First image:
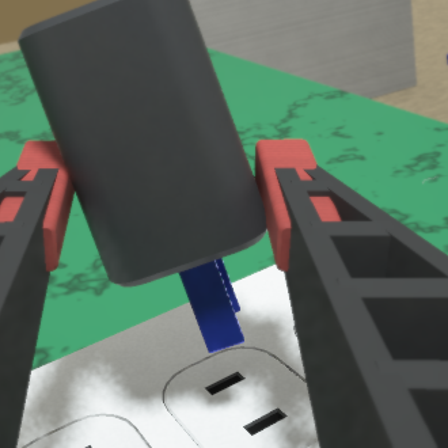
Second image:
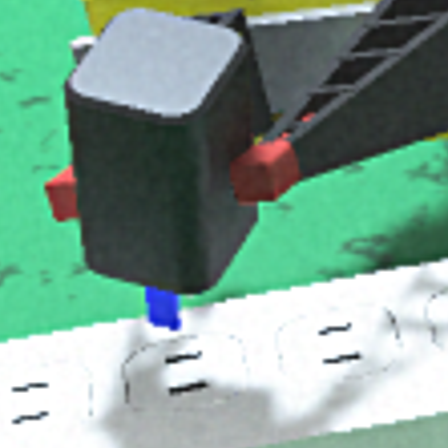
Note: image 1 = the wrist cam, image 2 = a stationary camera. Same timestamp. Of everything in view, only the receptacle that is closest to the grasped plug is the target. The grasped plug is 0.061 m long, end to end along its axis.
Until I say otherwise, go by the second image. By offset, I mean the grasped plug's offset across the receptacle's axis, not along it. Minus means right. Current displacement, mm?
-1.3 mm

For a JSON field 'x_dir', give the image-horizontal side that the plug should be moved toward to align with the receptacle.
left

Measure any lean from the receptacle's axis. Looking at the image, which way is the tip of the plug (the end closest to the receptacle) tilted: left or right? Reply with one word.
left

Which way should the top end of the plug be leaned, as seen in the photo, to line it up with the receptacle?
Left

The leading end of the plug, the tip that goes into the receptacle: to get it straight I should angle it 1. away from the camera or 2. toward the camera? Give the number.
2

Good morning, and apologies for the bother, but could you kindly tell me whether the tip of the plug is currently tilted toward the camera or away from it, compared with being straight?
Away

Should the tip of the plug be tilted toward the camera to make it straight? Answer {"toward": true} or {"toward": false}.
{"toward": true}

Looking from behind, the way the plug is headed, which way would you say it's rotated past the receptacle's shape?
Clockwise.

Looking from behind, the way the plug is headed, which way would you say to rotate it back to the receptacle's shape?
Counterclockwise.

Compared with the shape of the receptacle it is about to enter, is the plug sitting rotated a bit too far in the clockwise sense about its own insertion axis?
Yes
